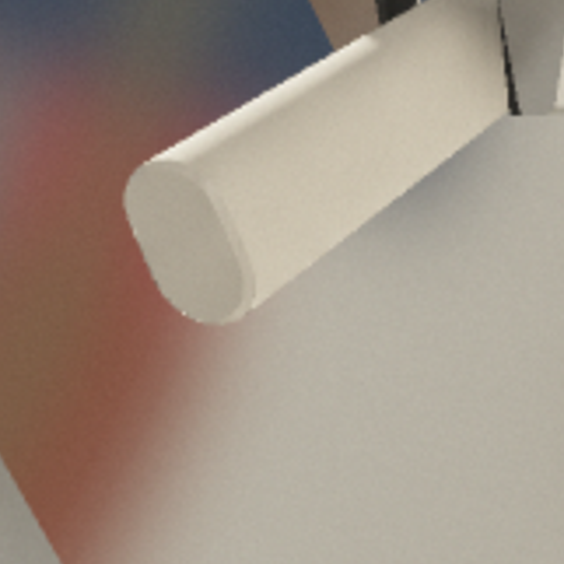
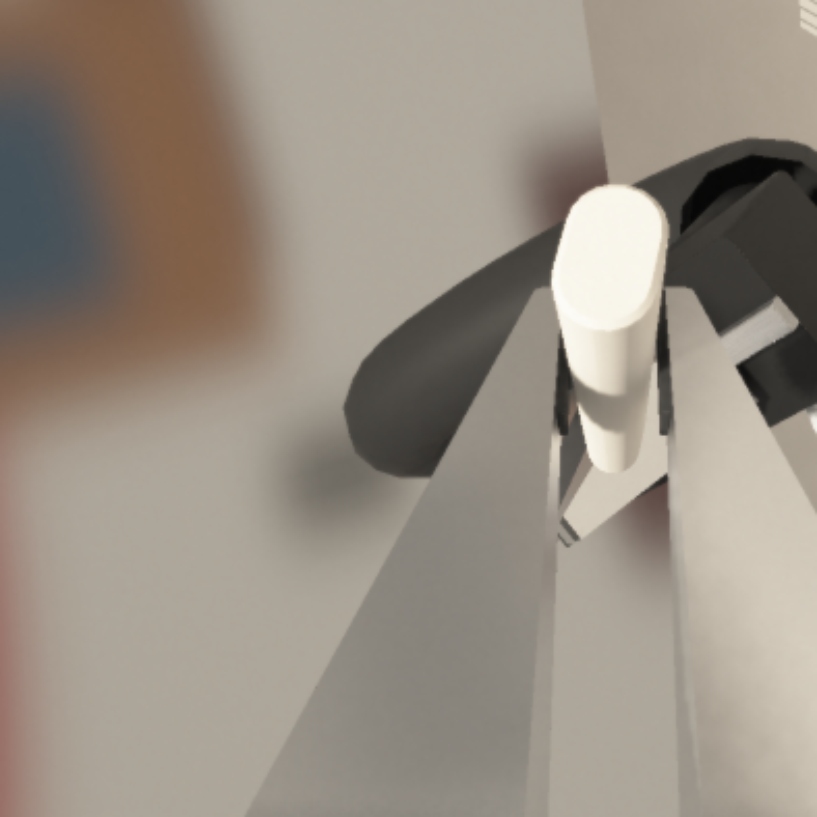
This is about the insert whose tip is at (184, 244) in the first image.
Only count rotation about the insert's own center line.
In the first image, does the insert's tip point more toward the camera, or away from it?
toward
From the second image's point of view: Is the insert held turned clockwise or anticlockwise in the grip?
clockwise
